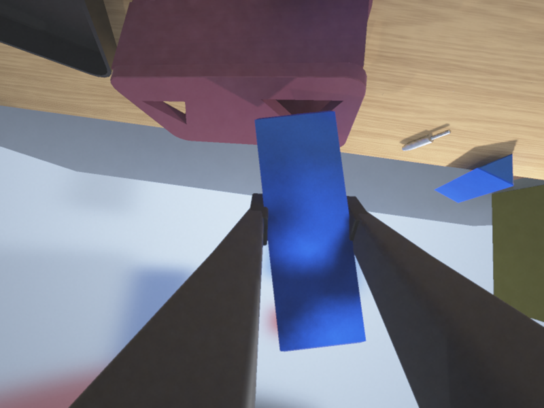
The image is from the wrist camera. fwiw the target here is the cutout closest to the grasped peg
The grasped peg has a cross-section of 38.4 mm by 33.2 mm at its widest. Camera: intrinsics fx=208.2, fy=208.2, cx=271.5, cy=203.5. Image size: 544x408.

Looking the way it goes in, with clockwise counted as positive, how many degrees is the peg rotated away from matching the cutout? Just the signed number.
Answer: +10
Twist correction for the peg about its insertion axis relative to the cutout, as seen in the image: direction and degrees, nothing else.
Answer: counterclockwise 10°
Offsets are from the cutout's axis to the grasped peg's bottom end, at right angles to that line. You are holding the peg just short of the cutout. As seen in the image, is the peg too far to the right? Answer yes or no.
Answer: No
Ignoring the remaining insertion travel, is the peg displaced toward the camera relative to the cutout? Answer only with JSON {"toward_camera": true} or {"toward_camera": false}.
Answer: {"toward_camera": true}
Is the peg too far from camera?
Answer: No
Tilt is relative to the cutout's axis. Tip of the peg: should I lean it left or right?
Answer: Right.
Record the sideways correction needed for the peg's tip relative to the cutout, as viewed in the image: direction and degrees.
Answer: Right, 14°
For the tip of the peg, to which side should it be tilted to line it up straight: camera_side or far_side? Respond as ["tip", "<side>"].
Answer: ["tip", "far_side"]
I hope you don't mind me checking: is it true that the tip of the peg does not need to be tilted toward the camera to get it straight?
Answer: Yes
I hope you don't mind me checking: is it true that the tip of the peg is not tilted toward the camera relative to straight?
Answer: No
